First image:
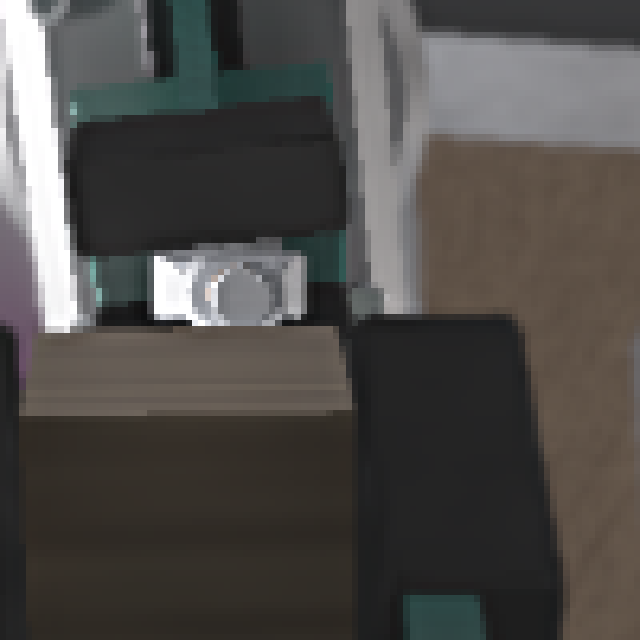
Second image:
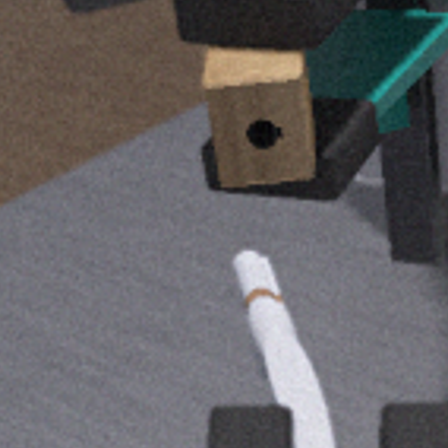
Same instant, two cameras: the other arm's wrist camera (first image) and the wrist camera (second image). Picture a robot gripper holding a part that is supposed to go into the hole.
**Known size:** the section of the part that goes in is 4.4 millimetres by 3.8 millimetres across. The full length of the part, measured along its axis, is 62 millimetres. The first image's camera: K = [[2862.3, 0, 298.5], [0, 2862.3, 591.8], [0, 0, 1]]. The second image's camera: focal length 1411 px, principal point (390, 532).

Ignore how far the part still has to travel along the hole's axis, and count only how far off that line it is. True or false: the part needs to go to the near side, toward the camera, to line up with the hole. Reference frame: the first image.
False
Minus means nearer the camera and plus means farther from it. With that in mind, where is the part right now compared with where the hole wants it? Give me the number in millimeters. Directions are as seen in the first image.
-1 mm
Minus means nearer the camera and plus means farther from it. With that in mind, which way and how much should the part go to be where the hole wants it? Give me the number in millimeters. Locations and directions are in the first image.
+1 mm
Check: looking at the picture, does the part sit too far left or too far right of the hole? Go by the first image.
Too far right
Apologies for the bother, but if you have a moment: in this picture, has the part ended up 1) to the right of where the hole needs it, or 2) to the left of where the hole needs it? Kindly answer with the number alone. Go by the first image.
1
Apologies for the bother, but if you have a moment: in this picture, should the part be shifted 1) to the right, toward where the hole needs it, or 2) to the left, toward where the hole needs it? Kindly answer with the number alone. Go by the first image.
2
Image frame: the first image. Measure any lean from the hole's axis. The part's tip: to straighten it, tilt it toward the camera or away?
Away, by 11°.
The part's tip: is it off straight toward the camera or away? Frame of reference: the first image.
Toward, by 11°.
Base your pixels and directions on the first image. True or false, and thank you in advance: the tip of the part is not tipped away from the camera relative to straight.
True
